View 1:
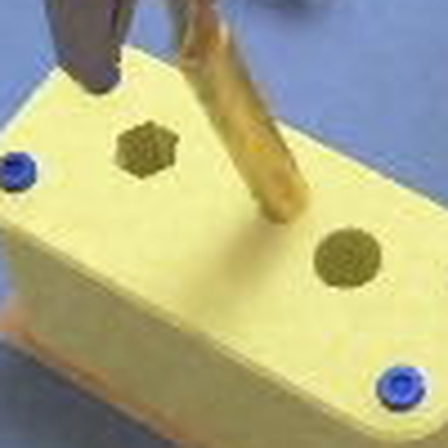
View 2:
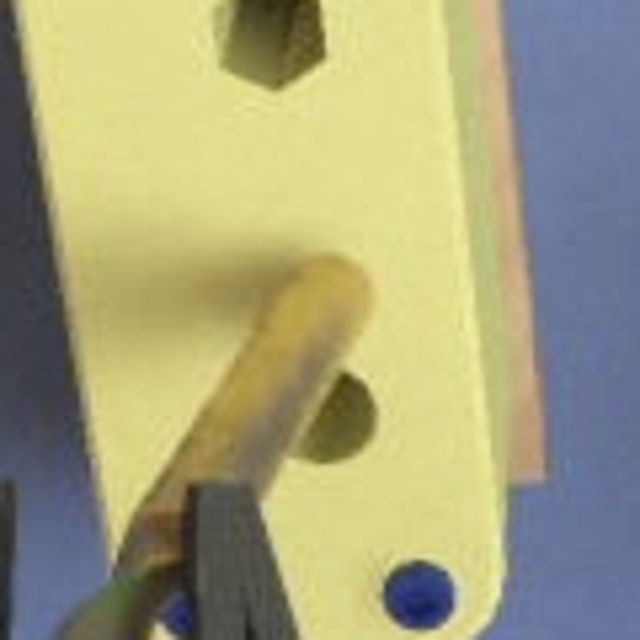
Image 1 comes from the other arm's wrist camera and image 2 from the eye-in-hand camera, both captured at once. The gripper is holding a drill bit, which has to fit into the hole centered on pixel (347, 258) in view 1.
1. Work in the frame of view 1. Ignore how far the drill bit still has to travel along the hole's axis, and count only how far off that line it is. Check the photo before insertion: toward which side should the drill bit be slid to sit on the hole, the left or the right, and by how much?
The right, 5.1 mm
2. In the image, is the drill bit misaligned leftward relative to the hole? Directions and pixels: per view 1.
Yes
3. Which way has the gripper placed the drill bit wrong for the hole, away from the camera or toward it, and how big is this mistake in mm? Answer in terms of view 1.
Away from the camera, 7.6 mm.
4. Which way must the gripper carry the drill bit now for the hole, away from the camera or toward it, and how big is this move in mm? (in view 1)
Toward the camera, 7.6 mm.
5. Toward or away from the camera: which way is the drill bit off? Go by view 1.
Away from the camera
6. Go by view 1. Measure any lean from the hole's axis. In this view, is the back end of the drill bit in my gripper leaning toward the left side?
Yes
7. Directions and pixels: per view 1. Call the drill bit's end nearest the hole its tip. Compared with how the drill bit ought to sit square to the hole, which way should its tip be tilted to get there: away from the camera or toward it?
Toward it
